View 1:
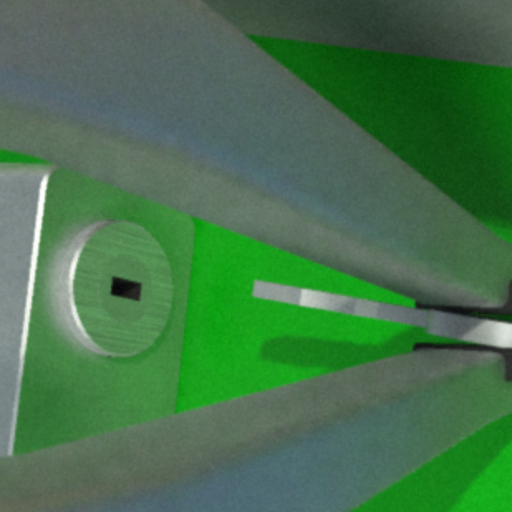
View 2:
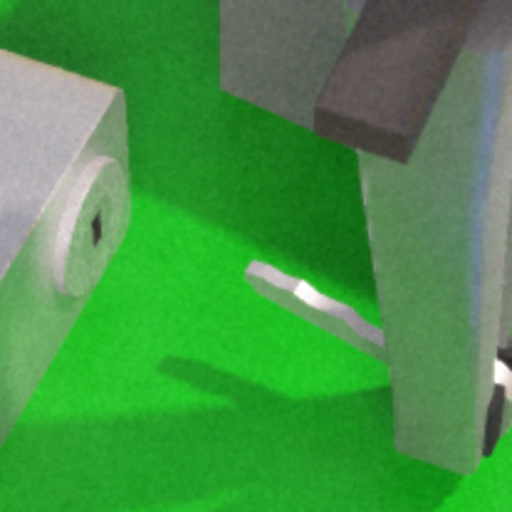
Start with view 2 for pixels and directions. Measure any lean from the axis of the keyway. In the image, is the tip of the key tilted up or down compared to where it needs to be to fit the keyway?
up

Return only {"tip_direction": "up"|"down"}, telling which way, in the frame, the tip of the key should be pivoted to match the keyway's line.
{"tip_direction": "down"}

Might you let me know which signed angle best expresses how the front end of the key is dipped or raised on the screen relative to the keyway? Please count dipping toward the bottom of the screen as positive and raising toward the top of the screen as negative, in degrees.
-10°

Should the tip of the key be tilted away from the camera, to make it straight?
Yes

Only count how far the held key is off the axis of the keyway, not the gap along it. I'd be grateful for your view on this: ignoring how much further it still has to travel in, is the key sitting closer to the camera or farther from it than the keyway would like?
closer

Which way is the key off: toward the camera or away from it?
Toward the camera, 1 mm.

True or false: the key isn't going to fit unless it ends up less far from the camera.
False

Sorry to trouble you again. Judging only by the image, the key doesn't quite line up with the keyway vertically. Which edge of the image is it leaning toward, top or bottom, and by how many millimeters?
Top, 2 mm

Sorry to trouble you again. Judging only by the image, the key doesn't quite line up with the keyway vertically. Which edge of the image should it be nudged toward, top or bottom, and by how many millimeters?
Bottom, 2 mm
